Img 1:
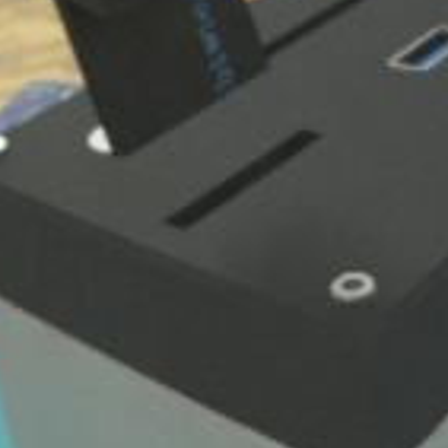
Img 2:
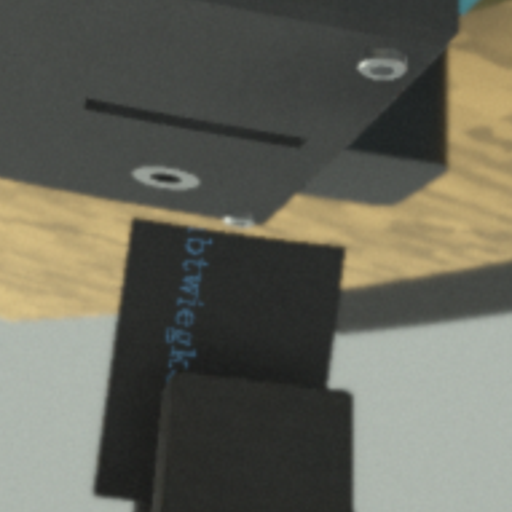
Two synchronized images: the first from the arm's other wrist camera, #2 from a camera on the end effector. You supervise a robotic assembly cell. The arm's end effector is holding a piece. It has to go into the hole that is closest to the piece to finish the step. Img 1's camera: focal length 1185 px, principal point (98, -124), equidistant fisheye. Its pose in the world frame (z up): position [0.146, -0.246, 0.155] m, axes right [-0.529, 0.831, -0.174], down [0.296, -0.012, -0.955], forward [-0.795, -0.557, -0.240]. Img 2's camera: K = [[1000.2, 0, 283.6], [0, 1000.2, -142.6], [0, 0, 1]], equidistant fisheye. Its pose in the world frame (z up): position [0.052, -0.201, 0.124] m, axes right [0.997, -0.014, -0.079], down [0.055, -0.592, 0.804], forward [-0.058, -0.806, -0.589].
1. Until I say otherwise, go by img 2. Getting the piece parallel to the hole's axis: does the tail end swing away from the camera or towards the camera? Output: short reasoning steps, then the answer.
If it were straight, the piece would be seen about 76° from end-on
It's seen about 90° from end-on
Its tail end leans 90 - 76 = 14° away from the camera, so its leading end points towards the camera
Answer: towards
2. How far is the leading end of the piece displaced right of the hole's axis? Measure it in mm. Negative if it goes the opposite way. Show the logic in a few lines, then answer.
Leading end at (240, 233), hole at (196, 125)
Gap along the axis ≈ 11.8 mm
Pushed straight in, it lands at (250, 135)
Its miss has a component of 54.8 px right
Scale that way ≈ 8.77 px/mm
Offset = 54.8 / 8.77 = 6.2 mm
Answer: 6.2
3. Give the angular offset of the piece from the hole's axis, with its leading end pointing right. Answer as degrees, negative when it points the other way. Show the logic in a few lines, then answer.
Leading end at (240, 233)
10 mm back along its center line: (227, 320)
If it were straight, that would be at (231, 320)
The difference has a component of 2.8 px left
At about 9.27 px/mm, that's 2.8 / 9.27 = 0.3 mm
Its tail end leans asin(0.3 / 10) = 2° that way, so its leading end points right
Answer: 2
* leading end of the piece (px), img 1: (196, 111)
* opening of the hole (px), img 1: (247, 176)
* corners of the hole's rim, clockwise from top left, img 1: (161, 221), (302, 128), (325, 134), (184, 230)
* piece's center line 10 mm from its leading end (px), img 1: (166, 30)
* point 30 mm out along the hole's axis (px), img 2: (164, 386)
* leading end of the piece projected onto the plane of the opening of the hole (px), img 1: (210, 200)
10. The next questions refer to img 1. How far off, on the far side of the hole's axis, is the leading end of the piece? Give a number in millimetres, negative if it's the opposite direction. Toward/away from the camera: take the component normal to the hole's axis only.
-4.3
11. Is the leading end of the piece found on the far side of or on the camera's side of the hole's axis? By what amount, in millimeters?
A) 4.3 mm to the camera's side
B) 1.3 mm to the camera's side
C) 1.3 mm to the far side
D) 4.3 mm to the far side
A
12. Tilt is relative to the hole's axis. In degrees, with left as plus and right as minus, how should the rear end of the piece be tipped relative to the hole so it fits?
-11°
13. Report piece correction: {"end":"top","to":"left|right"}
{"end":"top","to":"right"}
